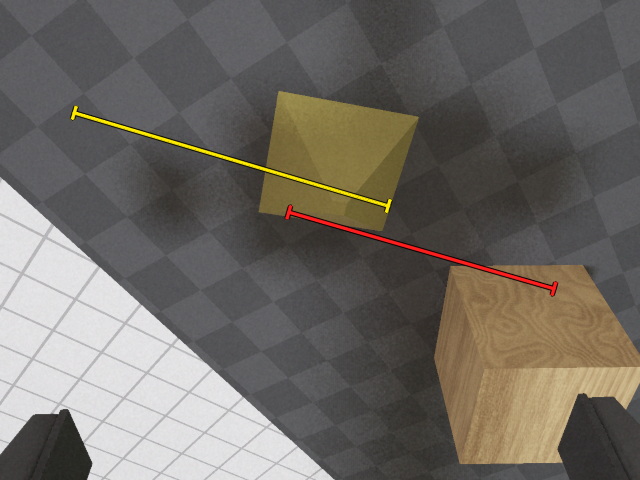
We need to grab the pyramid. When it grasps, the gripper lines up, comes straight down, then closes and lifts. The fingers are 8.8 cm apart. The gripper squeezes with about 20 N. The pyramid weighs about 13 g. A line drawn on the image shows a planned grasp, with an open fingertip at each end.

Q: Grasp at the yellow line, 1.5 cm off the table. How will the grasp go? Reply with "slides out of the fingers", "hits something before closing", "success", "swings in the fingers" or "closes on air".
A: slides out of the fingers
